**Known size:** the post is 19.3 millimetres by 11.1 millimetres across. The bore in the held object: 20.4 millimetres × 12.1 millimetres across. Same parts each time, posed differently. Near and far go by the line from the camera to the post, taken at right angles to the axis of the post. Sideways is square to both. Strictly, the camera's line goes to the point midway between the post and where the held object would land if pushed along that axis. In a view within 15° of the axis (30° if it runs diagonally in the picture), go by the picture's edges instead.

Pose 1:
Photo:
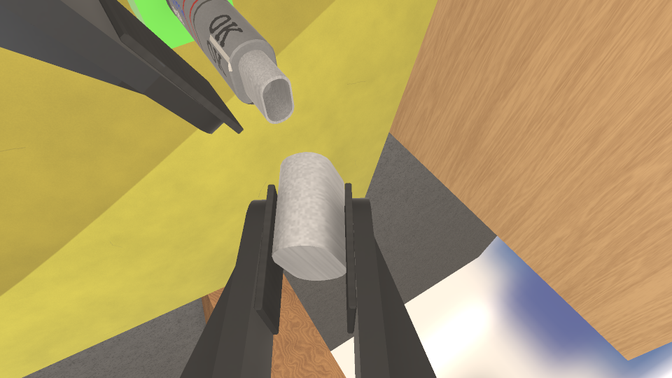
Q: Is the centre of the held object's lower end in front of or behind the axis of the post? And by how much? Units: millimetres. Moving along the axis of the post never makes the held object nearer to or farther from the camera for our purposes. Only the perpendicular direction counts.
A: Behind, 1 mm
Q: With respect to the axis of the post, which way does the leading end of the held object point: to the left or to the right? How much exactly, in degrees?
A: Right, 31 degrees
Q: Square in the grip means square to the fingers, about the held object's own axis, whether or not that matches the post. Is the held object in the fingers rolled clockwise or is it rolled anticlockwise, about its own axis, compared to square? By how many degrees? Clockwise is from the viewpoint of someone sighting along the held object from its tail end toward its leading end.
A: Anticlockwise, 21 degrees

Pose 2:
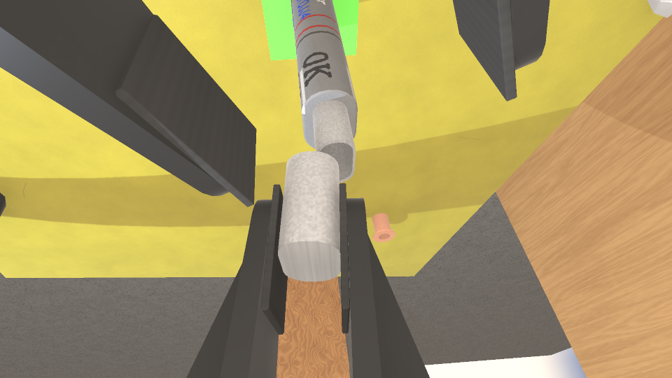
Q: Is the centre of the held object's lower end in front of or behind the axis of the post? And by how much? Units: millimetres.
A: Behind, 2 mm
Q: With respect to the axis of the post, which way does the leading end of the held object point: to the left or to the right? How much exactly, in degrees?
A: Right, 6 degrees
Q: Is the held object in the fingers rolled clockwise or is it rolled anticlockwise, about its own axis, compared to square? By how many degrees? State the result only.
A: 0 degrees

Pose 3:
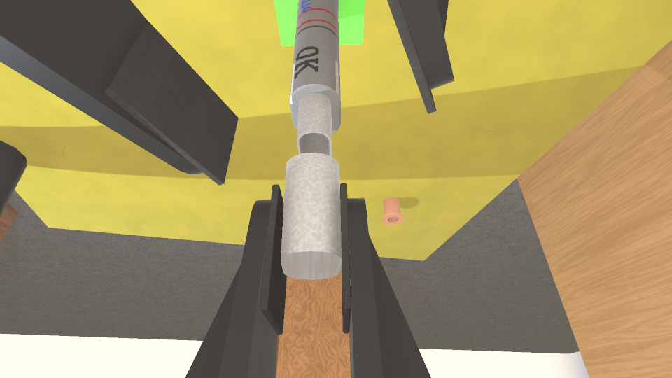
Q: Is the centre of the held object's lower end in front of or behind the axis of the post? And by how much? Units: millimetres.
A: In front, 7 mm
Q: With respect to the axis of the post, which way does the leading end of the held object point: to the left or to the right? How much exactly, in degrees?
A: Left, 1 degree
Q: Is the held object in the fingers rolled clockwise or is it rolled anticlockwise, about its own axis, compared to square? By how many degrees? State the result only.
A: Clockwise, 4 degrees

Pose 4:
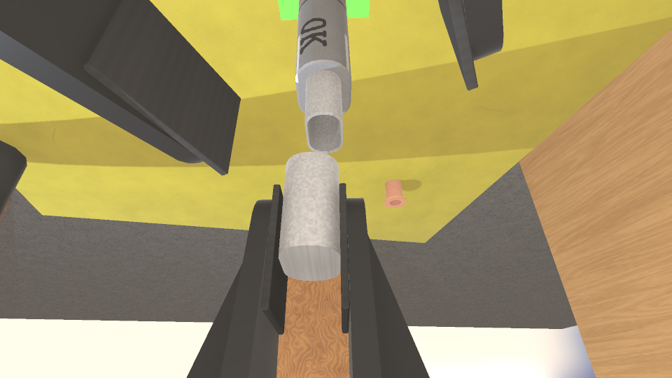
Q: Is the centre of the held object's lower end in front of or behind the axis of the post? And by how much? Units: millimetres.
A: Behind, 5 mm
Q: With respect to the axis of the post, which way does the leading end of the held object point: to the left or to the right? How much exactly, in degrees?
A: Right, 1 degree
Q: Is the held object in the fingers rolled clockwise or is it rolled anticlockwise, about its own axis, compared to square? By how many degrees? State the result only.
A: 0 degrees

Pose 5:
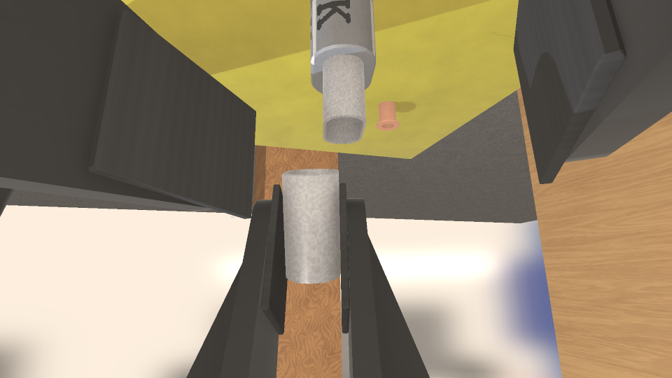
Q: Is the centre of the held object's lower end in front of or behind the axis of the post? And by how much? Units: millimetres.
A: Behind, 4 mm
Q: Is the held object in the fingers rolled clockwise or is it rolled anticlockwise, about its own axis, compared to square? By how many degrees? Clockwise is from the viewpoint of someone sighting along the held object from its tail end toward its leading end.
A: 0 degrees

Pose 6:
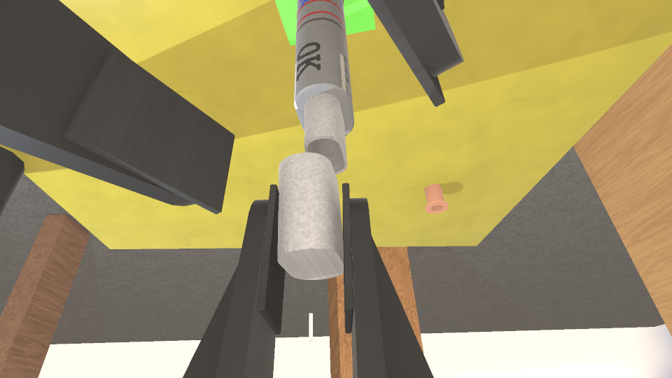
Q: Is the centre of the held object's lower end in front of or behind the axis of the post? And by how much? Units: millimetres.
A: Behind, 1 mm
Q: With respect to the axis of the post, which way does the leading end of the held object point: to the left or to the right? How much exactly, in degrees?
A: Left, 2 degrees
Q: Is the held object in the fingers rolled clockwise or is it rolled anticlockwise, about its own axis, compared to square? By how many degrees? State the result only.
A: Anticlockwise, 10 degrees
